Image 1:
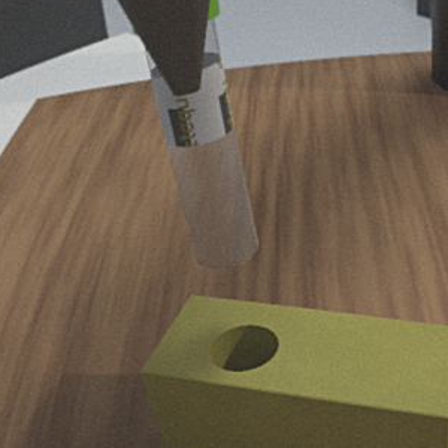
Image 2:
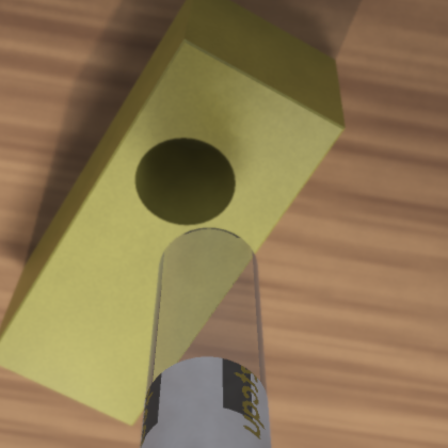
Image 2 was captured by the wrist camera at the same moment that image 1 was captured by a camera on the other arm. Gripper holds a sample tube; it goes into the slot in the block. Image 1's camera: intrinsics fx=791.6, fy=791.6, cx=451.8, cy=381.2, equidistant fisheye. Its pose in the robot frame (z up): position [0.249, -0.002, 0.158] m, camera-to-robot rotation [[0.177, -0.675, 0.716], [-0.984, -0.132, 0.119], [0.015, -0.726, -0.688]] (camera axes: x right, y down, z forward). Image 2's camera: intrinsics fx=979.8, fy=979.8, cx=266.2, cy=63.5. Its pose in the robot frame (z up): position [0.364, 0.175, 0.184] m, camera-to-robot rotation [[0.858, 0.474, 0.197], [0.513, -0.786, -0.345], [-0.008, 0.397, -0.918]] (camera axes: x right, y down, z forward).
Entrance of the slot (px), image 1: (244, 347)
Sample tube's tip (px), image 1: (227, 253)
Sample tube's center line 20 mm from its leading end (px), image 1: (212, 187)
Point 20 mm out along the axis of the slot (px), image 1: (232, 290)
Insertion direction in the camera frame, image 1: [-0.01, 0.73, 0.69]
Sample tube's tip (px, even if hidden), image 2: (208, 268)
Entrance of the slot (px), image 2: (185, 182)
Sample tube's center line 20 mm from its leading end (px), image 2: (207, 339)
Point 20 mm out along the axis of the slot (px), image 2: (175, 239)
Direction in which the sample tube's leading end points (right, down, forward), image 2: [-0.05, -0.35, 0.93]
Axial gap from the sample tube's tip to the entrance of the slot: 27 mm
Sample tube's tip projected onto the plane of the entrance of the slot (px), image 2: (217, 186)
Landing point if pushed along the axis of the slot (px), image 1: (243, 333)
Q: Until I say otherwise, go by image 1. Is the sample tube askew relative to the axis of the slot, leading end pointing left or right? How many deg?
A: 2.9 deg right
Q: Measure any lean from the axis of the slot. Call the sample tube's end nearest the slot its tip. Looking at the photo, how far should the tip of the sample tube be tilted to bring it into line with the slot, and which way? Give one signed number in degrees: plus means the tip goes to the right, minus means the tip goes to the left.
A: -2.9°
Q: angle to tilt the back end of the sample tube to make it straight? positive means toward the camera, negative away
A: +3.1°
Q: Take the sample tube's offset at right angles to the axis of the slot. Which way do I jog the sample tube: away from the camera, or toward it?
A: toward
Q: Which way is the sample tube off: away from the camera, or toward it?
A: away
